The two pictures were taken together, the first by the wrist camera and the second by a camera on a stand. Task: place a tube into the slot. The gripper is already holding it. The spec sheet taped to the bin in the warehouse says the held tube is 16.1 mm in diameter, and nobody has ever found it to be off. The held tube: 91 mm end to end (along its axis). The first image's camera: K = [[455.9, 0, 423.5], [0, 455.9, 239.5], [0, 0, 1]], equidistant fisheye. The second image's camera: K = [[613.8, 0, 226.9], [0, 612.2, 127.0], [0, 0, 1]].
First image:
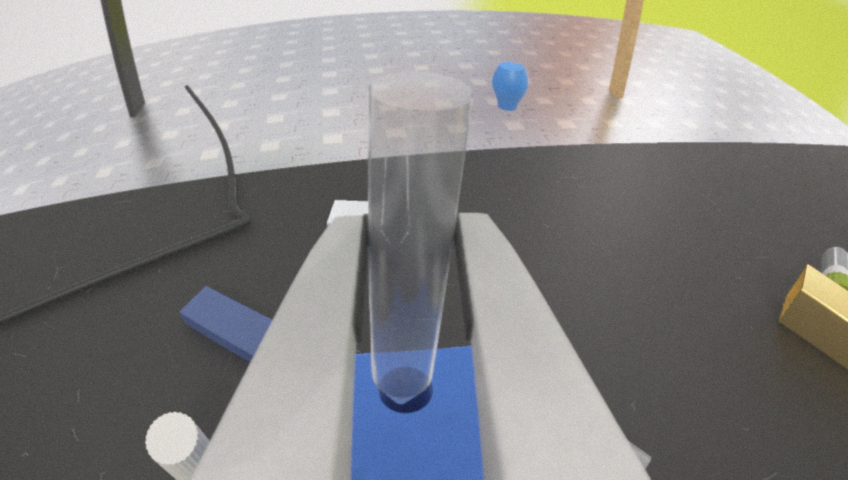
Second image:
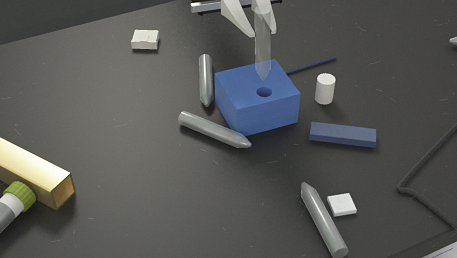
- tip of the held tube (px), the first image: x=400, y=398
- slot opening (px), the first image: x=405, y=389
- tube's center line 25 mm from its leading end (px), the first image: x=403, y=348
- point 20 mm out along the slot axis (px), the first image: x=404, y=354
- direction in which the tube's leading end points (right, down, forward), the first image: [-0.07, 0.76, 0.65]
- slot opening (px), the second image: x=264, y=92
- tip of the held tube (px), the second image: x=263, y=79
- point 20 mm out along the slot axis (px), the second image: x=264, y=78
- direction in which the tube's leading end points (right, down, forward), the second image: [0.05, 0.72, 0.69]
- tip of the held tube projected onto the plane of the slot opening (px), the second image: x=262, y=86
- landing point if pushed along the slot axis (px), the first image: x=401, y=414
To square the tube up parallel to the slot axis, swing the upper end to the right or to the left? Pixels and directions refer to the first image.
left
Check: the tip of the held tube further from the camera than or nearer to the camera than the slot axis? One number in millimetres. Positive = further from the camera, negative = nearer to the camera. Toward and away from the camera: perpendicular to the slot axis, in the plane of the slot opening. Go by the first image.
-9.3
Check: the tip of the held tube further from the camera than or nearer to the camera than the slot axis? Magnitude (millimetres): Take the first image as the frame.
nearer, 9.3 mm
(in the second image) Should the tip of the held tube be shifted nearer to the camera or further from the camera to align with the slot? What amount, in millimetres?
nearer, 9.2 mm
